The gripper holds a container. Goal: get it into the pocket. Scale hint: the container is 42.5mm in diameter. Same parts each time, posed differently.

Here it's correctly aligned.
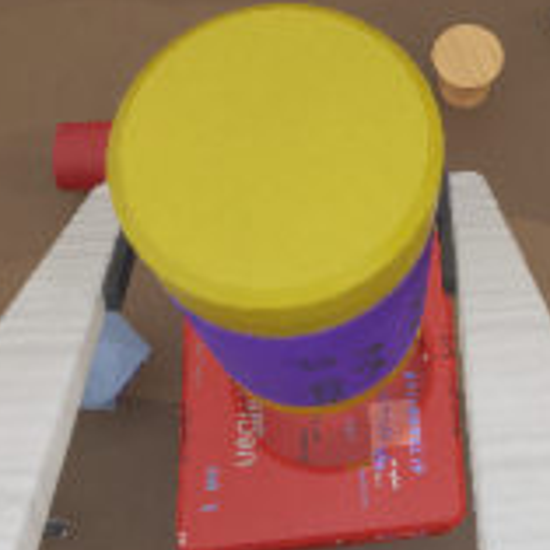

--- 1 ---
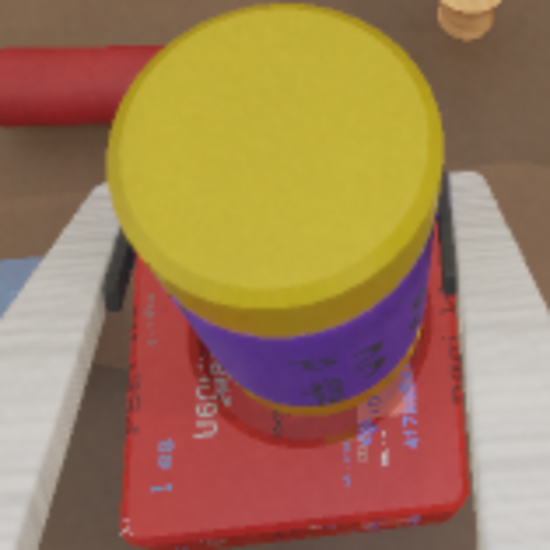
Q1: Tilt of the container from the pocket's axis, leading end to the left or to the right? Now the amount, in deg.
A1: 0°

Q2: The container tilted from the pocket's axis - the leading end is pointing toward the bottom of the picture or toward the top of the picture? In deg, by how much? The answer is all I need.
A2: 0°

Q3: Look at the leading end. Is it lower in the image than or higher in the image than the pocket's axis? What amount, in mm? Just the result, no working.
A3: 0.4 mm lower

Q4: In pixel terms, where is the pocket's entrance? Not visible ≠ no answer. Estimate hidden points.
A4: [311, 320]

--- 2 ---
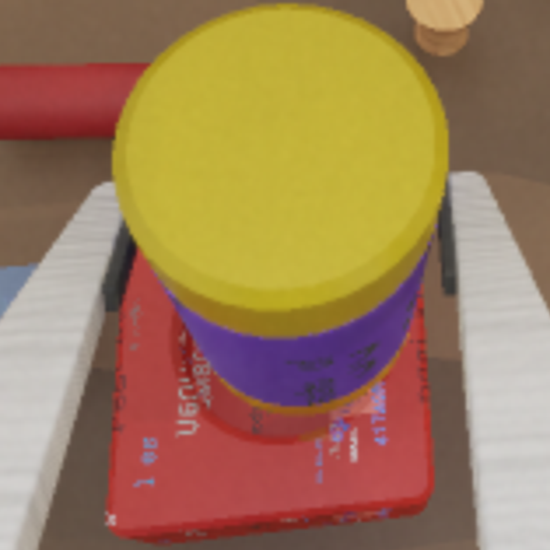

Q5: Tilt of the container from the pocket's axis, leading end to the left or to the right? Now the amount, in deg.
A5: 2° left

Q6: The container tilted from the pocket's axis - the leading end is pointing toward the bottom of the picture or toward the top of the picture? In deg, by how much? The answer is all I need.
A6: 0°

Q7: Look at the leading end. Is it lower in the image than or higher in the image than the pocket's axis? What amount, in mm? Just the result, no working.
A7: 2.7 mm lower

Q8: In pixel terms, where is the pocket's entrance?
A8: [287, 325]

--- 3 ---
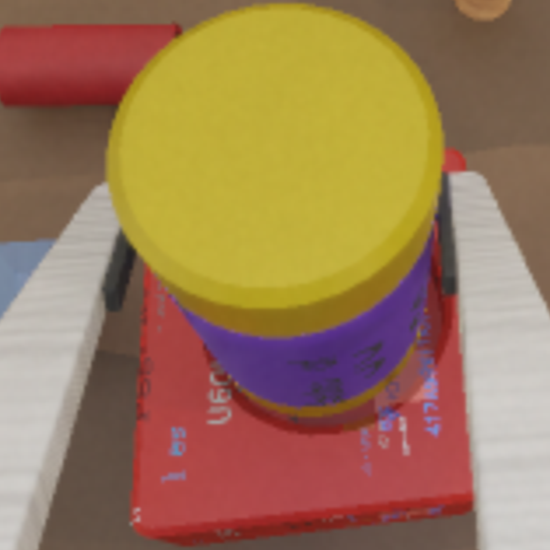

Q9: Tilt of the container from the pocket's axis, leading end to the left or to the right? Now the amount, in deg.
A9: 0°

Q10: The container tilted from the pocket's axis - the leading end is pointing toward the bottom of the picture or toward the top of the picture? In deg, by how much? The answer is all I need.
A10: 0°

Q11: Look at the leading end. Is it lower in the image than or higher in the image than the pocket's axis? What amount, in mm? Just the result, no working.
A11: 1.8 mm lower

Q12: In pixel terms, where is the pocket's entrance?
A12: [328, 303]

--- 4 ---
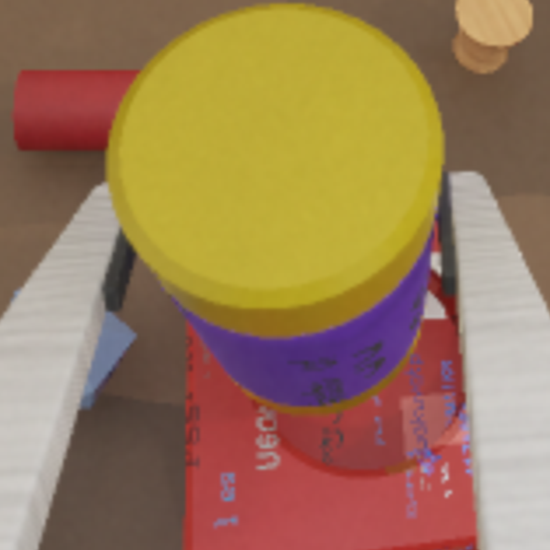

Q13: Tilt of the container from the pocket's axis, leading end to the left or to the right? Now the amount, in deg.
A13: 6° right

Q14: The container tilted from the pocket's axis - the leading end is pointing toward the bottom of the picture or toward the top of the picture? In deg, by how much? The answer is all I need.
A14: 2° up

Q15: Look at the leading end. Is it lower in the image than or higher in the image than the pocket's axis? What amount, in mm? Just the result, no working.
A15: 4.5 mm higher

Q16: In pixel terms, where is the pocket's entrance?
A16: [368, 350]
